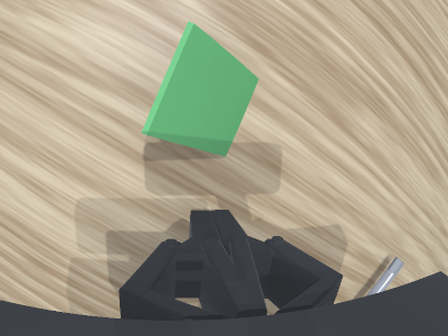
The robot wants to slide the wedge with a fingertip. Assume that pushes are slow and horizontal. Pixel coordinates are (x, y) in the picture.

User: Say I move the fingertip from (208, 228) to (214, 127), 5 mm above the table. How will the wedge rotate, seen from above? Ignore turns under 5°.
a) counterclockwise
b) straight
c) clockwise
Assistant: a
